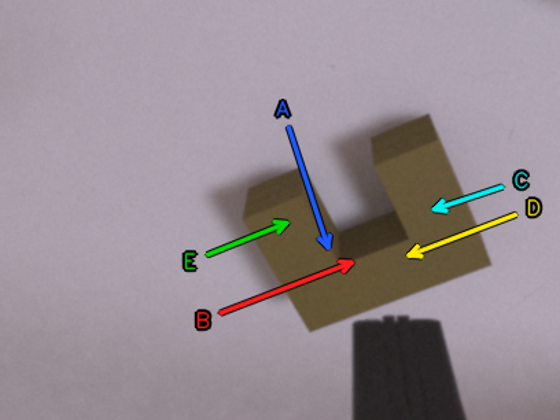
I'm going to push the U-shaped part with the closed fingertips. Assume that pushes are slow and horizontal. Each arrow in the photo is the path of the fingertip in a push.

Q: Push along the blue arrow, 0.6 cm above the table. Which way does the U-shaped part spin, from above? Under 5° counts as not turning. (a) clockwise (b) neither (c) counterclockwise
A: c
